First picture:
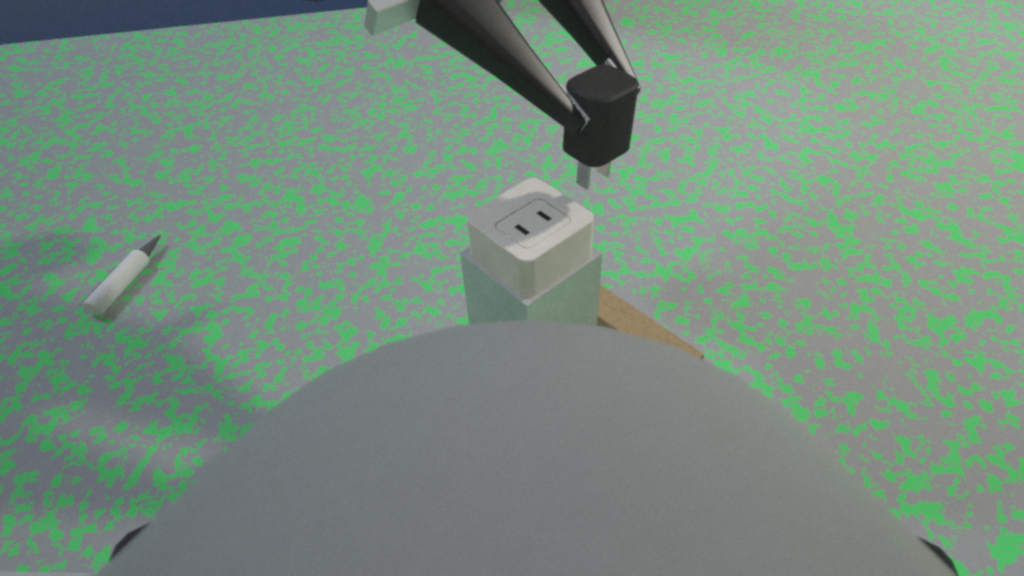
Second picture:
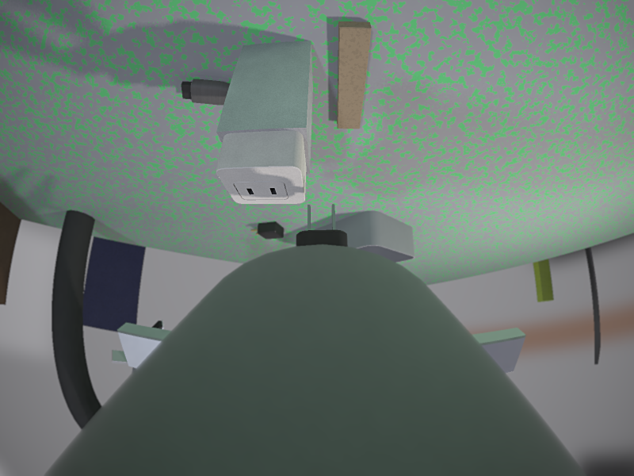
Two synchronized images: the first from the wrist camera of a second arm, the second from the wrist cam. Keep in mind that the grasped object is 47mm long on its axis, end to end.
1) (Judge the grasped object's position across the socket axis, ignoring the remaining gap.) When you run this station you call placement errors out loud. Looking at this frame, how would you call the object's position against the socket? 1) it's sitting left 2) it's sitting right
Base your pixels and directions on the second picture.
2
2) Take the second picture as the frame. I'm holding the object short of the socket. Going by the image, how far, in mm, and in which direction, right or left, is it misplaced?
32.1 mm, right
